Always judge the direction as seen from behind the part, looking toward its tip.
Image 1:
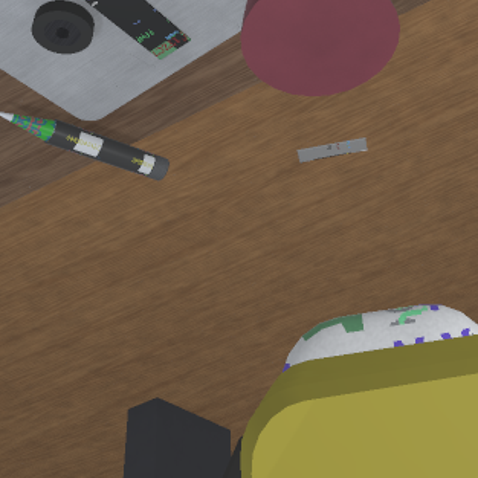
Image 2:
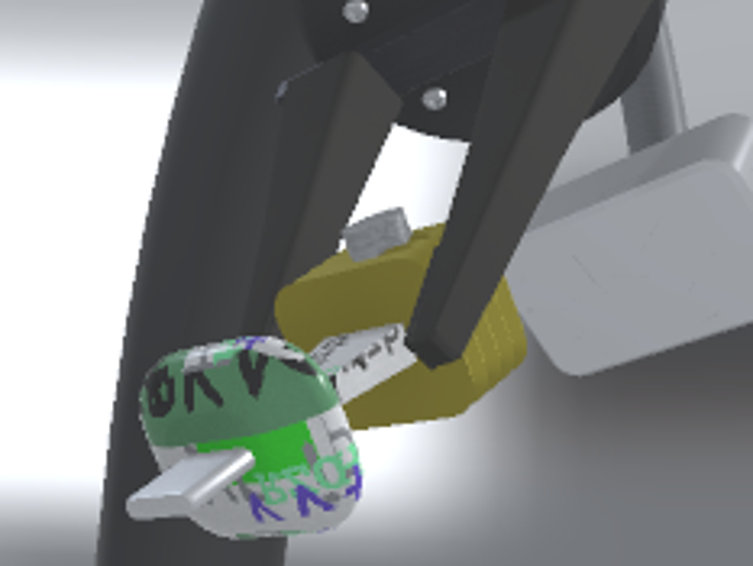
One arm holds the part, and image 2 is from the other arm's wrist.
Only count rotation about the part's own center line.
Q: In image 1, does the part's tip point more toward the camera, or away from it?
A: away
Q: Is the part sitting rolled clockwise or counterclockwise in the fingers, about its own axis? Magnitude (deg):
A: counterclockwise, 5°
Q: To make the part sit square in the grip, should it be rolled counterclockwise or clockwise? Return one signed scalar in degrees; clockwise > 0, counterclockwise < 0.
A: 5
